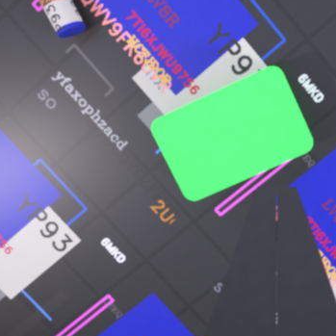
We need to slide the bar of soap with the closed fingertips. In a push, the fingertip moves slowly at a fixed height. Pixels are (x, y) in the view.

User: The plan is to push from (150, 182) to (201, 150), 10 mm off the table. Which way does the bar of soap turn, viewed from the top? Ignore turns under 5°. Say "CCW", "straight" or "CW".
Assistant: straight
